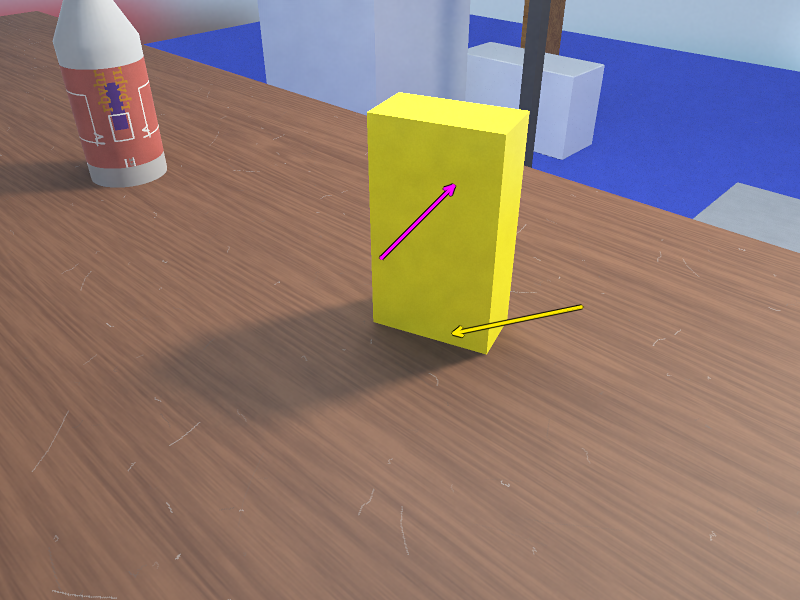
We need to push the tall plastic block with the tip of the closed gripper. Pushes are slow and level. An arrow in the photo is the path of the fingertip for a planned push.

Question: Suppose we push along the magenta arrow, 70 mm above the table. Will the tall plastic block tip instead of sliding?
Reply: Yes
